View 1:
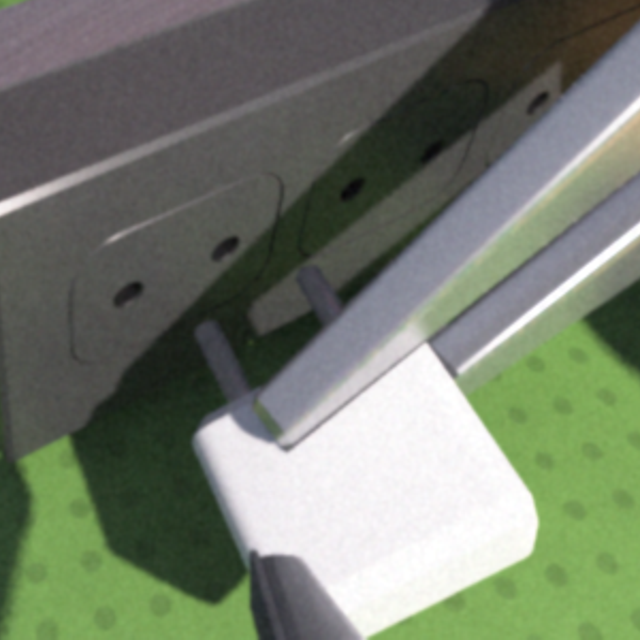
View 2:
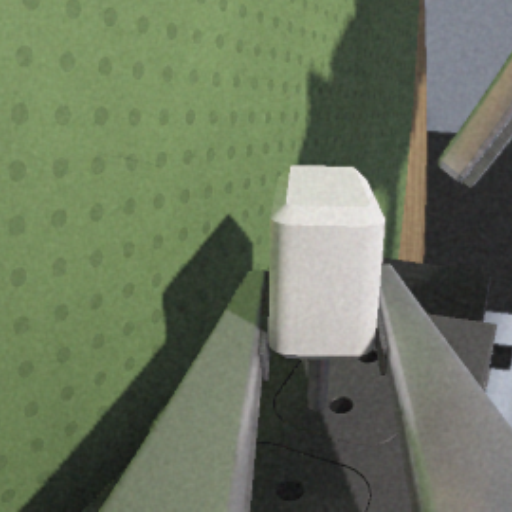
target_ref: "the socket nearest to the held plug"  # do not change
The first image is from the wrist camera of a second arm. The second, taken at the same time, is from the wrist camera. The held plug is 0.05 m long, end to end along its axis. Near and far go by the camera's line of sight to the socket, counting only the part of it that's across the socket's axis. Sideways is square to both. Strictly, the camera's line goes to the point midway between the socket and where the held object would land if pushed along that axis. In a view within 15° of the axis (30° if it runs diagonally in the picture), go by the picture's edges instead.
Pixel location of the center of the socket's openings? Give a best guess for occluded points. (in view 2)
(355, 379)
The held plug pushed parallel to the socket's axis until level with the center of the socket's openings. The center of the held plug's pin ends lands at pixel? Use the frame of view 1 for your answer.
(228, 267)
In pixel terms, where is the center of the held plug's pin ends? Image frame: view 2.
(316, 382)
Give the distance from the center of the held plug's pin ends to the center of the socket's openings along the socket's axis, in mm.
7.6
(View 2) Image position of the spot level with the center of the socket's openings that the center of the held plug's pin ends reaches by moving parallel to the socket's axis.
(317, 402)
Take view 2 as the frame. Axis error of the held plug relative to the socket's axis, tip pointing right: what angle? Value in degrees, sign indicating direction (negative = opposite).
-4
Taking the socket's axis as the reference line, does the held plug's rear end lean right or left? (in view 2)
Right
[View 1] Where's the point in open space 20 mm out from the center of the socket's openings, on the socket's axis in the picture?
(252, 363)
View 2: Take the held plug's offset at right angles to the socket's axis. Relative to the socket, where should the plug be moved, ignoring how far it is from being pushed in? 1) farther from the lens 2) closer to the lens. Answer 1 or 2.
1
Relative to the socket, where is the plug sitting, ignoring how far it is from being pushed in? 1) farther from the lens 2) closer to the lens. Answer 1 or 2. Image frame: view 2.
2
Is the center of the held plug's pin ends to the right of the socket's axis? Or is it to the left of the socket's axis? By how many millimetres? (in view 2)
9.5 mm left
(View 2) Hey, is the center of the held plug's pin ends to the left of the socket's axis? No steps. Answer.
Yes
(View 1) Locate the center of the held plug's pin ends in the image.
(255, 299)
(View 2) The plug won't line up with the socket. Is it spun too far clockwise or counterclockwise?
It's spun 25° too far counterclockwise.
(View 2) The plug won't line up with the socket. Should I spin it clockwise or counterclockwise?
Spin it 25° clockwise.
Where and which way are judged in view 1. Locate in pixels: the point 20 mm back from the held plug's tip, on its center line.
(312, 402)
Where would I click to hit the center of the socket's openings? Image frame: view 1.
(178, 271)
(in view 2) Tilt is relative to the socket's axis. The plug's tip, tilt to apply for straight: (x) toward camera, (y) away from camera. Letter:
y
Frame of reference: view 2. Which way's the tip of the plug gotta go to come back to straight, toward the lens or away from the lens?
Away
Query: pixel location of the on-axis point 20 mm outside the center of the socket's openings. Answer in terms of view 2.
(355, 322)
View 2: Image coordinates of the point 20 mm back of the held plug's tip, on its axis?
(319, 310)
